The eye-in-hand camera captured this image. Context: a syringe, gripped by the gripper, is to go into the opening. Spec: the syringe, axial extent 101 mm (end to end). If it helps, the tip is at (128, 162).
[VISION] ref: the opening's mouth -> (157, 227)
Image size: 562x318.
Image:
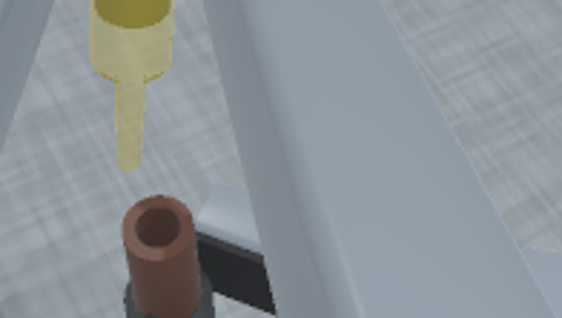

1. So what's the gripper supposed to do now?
Swing the syringe's tail end 7.7° left and 7.6° towards the camera, pivoting on its tip. Move the syringe 2.5 mm right and 8.5 mm towards the camera. Then guide it straight in.
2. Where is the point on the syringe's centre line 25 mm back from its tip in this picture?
(132, 17)
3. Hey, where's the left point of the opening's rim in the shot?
(135, 231)
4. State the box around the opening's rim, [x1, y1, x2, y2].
[135, 207, 180, 247]
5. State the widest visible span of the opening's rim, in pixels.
46 px
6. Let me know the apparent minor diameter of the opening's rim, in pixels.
40 px
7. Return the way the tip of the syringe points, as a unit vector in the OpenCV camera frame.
[-0.05, 0.83, 0.55]
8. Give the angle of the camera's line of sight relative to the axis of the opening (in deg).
31.5°
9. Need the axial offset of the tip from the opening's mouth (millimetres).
2.9 mm
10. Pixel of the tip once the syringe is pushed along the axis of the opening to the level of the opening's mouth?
(130, 174)
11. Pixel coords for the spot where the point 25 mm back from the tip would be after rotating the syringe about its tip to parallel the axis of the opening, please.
(107, 40)
